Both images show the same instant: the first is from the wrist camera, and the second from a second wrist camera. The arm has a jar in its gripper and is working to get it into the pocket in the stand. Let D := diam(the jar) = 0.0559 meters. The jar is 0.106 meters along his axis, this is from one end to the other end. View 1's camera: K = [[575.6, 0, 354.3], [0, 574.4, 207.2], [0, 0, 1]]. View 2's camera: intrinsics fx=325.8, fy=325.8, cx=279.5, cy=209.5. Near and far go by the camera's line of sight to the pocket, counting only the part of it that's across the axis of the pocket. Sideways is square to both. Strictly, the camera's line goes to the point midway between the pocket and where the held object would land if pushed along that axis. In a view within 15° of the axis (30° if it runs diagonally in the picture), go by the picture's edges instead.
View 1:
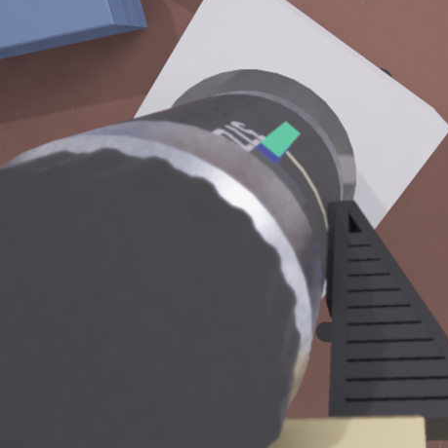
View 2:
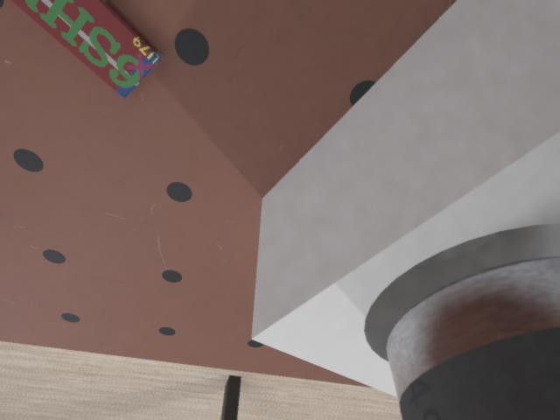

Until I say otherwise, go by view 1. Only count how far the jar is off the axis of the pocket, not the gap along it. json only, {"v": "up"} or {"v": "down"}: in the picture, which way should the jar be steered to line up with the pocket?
{"v": "up"}
